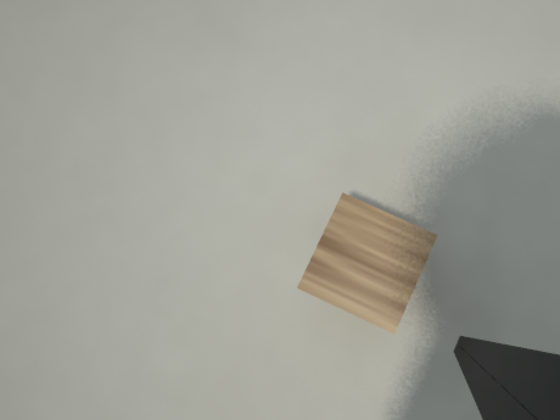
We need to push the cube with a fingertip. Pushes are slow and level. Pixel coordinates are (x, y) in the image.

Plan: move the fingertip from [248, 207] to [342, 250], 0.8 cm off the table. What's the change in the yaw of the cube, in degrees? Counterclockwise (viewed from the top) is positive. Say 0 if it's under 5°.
0
